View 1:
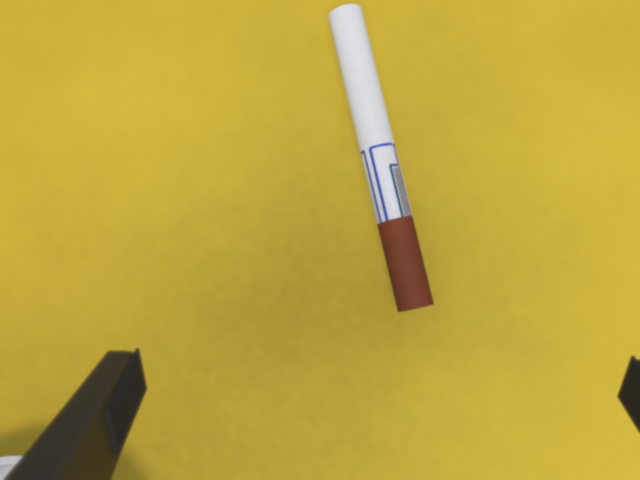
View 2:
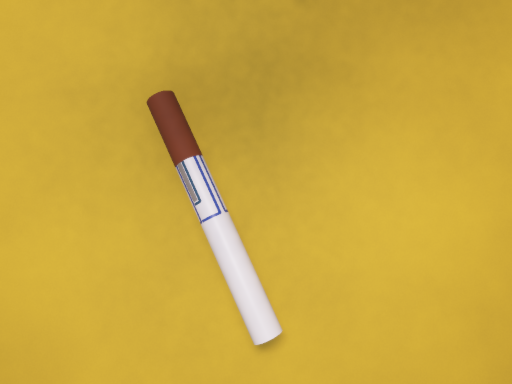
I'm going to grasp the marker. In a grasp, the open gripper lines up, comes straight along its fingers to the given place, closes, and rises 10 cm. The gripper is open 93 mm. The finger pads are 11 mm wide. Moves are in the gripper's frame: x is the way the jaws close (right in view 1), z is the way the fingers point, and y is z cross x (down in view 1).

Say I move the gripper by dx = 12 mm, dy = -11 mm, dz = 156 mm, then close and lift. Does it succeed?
No.

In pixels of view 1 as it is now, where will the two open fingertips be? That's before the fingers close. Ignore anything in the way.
(276, 101) and (493, 103)

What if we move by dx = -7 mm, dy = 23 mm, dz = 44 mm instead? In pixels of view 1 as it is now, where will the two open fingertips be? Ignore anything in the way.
(177, 324) and (506, 329)

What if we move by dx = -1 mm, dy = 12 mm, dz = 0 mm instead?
(145, 411) and (601, 419)
